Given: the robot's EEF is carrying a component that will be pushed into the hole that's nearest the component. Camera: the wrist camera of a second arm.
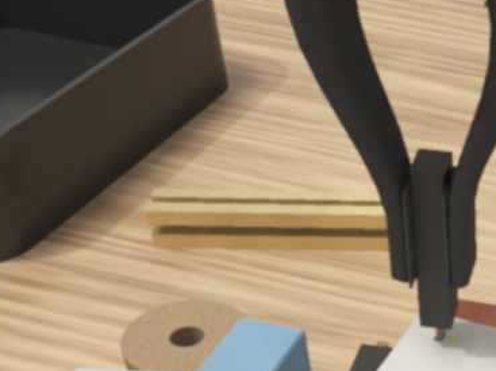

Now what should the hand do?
Turn the component 12.1° clockwise, as seen from its rear end. Then guide it straight in.
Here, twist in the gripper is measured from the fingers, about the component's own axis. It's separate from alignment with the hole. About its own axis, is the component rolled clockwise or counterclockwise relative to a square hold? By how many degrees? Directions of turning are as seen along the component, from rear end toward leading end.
Hard to tell from this view: somewhere between 23.0° clockwise and 14.0° counterclockwise. A closer look or another angle would help.
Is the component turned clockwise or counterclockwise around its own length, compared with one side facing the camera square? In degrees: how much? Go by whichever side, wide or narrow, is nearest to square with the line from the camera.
Can't tell exactly from this view: probably between 35.0° clockwise and 2.0° counterclockwise. A closer look or another angle would help.
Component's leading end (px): [440, 335]
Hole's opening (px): [440, 336]
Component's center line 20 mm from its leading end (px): [436, 269]
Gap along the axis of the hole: 0.2 mm
